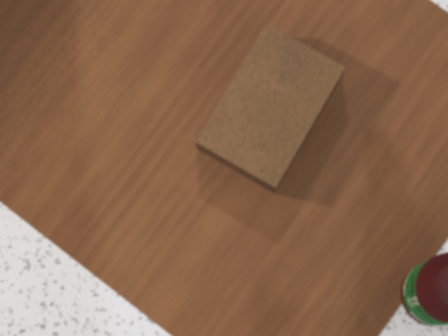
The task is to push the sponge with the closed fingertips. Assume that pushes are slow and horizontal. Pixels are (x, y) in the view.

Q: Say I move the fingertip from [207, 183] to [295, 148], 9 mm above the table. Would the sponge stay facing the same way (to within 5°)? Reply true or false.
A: false
